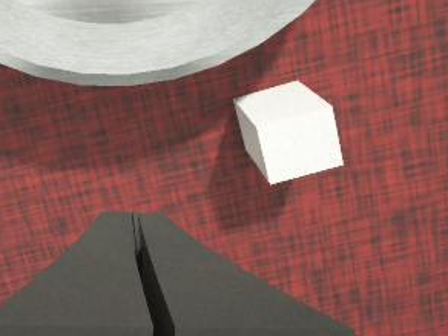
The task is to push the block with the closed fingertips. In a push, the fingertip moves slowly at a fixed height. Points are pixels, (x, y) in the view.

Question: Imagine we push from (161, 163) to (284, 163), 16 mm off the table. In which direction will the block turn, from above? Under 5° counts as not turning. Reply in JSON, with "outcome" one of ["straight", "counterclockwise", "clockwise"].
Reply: {"outcome": "counterclockwise"}
